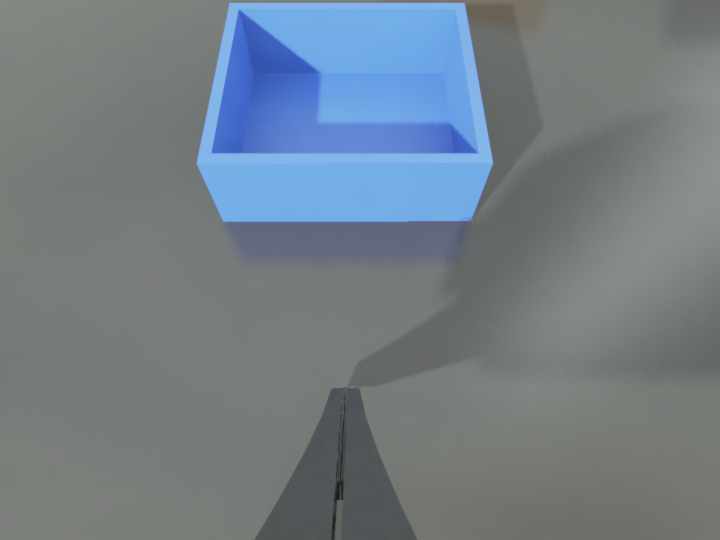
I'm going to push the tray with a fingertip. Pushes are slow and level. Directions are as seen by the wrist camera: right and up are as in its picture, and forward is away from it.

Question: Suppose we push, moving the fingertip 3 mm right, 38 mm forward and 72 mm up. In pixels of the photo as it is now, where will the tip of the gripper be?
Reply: (356, 181)

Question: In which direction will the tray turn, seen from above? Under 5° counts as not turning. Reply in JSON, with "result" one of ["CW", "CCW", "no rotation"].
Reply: {"result": "no rotation"}
